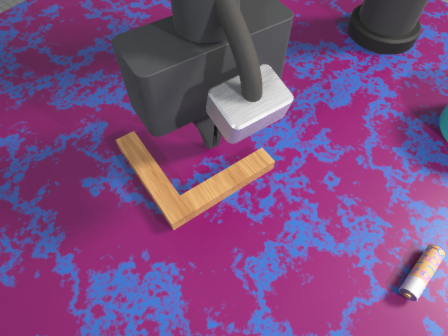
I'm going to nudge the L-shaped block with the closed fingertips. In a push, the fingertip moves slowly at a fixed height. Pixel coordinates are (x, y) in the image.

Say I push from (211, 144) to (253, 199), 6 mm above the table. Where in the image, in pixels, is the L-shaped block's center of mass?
(187, 179)

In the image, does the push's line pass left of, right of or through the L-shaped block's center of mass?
Right of it

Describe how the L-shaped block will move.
It slides, and turns clockwise by about 30° (seen from above).
